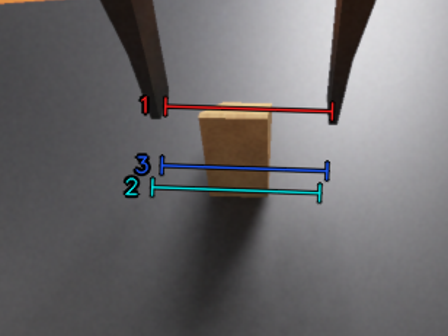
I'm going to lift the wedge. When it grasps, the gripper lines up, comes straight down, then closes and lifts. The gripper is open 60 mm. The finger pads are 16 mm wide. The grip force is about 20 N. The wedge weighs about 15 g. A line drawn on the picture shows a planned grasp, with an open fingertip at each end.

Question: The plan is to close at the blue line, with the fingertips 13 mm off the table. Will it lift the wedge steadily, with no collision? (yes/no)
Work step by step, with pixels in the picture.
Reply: Open fingertips: (161, 165) and (327, 171)
Way in: clear.
The fingers overlap it by 28 mm from their tips.
Width at the pads: 22 mm
Once gripped, the pads press on it head-on.
Weight: about 15 g
Center of mass: (241, 136), 14 mm horizontally from the middle of where it's gripped
The pads can hold that.
Answer: yes
